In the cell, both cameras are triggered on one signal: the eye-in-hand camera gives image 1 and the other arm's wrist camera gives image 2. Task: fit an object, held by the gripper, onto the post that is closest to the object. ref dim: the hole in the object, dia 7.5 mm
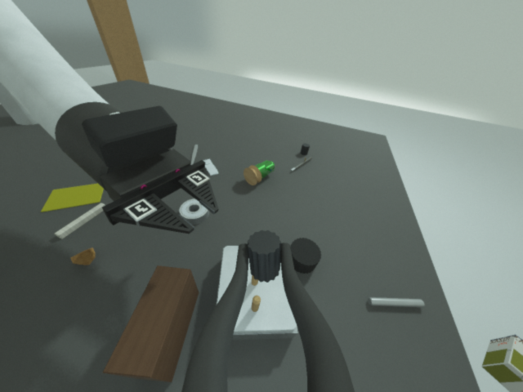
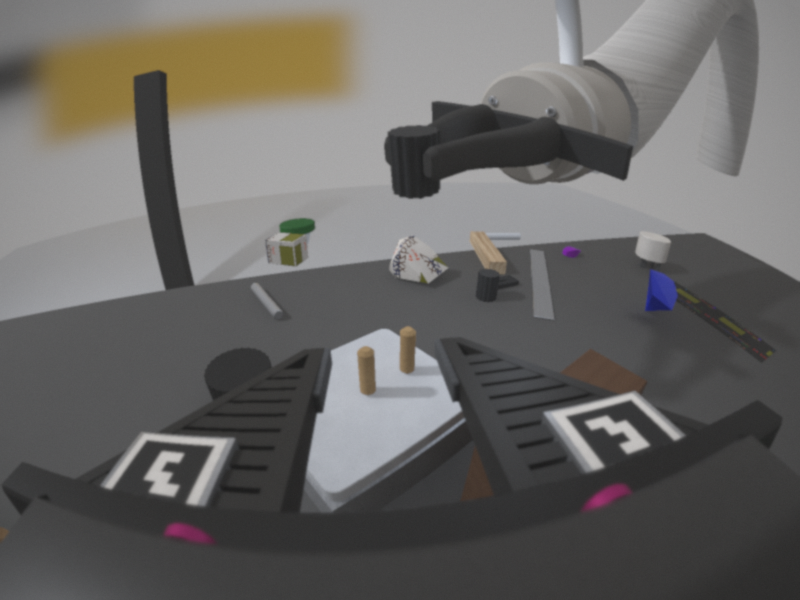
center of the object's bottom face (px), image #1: (265, 268)
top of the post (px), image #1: (256, 299)
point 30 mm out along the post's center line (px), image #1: (259, 284)
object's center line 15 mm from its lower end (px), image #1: (264, 251)
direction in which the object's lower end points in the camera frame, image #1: [0.03, 0.85, 0.52]
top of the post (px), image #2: (408, 328)
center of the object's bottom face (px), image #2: (416, 189)
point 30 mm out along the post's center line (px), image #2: (409, 266)
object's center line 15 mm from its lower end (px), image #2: (414, 151)
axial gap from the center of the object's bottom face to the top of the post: 60.9 mm
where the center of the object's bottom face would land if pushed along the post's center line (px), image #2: (412, 326)
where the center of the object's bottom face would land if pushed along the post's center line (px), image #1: (257, 302)
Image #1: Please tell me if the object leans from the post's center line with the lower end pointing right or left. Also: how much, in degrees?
9 degrees right
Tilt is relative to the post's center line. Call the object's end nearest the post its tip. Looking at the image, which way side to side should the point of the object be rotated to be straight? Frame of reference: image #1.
Left
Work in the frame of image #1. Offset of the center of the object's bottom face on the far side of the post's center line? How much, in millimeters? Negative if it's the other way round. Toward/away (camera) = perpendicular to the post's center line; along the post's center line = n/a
-2.8
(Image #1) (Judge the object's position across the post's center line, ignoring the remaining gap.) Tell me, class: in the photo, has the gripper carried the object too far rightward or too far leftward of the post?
It has carried it too far rightward.
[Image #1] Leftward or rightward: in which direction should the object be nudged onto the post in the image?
Leftward
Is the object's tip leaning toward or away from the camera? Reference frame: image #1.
It's leaning toward the camera.
